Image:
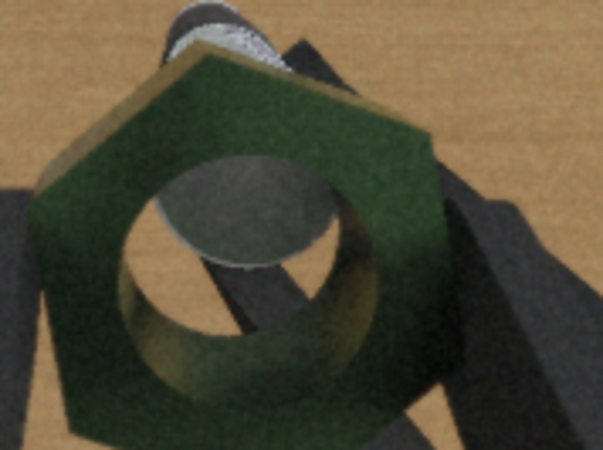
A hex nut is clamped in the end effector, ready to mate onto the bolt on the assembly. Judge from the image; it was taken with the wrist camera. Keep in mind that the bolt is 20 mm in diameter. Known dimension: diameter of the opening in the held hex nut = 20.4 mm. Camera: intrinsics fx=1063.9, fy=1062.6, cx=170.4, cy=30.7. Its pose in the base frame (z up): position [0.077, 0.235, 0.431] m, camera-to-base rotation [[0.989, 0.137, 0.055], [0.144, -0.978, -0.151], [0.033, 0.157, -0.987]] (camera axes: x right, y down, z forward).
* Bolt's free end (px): (248, 170)
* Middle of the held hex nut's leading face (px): (230, 229)
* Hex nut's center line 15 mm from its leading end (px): (246, 276)
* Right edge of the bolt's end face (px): (344, 170)
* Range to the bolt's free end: 10.2 cm
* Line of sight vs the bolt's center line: 11.5°
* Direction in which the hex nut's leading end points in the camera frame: [-0.03, -0.06, 1.00]
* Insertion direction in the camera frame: [0.01, -0.06, 1.00]
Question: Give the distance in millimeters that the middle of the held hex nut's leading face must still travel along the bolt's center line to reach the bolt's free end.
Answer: Hard to tell from nearly end-on: roughly 0 to 7 mm. A look from the side would help.
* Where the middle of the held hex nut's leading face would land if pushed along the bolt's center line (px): (230, 227)
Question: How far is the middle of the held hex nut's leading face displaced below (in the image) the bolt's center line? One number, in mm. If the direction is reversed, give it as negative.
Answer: 5.5
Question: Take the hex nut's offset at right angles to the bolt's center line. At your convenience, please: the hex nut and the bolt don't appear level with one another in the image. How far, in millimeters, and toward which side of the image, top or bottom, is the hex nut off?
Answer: Toward the bottom, 5.5 mm
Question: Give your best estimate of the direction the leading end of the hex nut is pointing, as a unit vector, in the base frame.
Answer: [0.02, -0.09, -1.00]
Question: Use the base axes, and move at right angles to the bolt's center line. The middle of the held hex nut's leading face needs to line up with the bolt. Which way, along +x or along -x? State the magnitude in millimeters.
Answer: +x, 0.9 mm
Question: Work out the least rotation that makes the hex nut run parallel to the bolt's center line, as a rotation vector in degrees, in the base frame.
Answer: [0, -2, 0]
